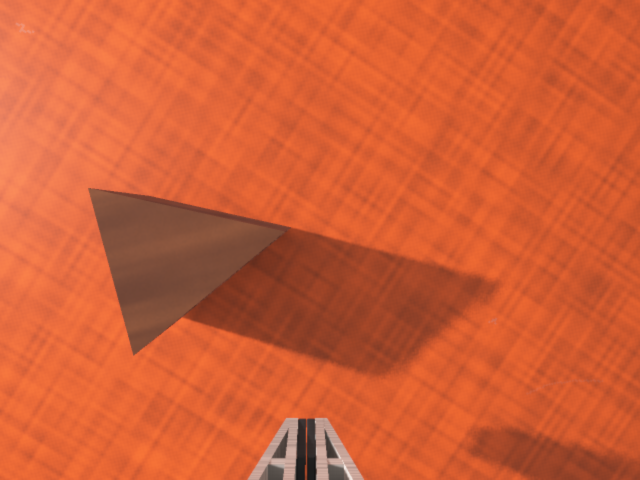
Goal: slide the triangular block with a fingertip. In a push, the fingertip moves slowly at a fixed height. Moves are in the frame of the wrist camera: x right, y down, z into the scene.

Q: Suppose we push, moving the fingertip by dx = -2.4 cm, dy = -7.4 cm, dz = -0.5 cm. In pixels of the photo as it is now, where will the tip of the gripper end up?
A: (219, 177)

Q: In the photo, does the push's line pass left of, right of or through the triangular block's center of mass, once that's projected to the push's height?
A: Right of it

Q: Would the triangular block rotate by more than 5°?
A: Yes

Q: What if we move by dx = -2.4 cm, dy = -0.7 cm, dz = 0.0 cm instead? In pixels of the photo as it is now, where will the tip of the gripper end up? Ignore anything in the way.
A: (224, 411)

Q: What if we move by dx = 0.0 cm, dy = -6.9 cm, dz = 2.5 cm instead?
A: (308, 205)

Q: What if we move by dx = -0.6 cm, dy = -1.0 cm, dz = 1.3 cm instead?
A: (289, 383)

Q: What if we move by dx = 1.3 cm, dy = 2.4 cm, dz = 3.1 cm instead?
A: (344, 459)

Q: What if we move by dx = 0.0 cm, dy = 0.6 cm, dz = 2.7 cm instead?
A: (308, 417)

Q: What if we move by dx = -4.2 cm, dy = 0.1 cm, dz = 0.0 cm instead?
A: (161, 436)
